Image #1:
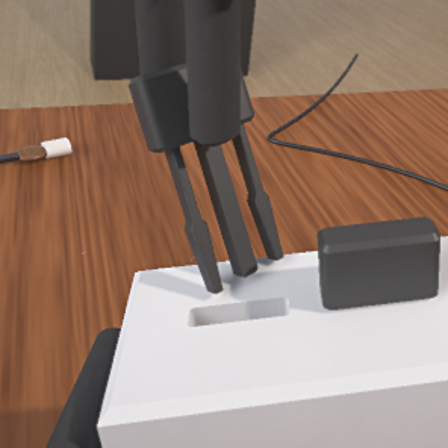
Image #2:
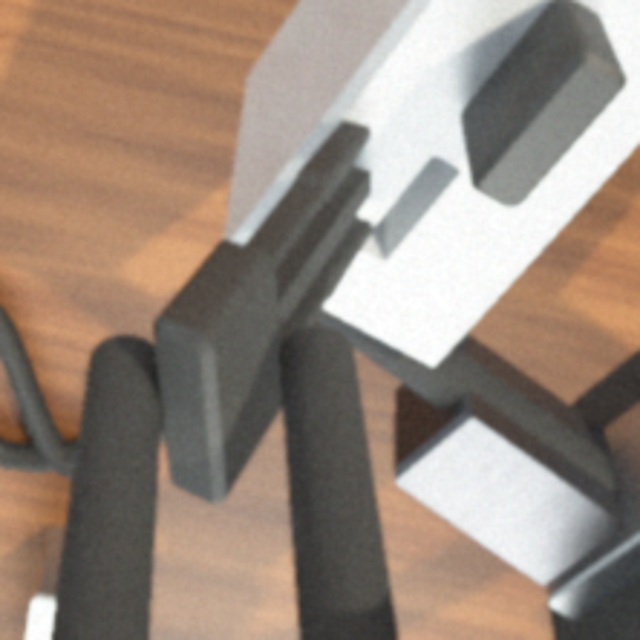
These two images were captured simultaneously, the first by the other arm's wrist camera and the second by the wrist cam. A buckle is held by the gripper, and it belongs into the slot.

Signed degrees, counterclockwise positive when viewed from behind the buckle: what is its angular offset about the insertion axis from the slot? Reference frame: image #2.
+33.6

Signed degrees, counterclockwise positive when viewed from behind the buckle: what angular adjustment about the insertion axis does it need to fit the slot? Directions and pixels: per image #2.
-33.6

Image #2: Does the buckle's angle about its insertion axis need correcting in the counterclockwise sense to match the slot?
No.

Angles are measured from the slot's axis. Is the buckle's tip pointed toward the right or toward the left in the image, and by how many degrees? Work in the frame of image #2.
Toward the right, 23.4°

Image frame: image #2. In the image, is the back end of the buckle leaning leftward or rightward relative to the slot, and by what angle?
Leftward, 23.4°

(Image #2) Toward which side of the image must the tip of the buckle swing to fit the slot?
Left

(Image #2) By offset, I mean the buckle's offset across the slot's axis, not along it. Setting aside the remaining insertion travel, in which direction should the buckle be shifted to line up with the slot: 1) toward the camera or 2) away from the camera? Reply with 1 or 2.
2

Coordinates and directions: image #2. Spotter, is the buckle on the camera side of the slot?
Yes

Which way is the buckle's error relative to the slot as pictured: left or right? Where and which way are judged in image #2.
Left
